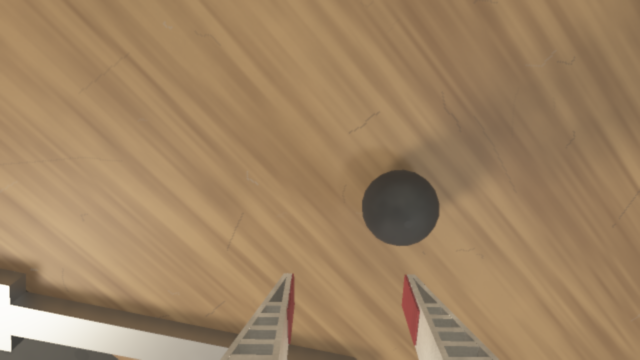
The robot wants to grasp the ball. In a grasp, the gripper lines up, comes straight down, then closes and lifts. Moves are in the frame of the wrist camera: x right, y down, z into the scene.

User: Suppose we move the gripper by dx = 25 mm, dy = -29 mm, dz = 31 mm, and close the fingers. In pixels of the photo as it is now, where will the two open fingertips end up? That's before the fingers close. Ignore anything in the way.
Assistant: (354, 202) and (442, 203)

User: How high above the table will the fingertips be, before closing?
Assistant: 13 mm

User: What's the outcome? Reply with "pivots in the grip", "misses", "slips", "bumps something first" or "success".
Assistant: success
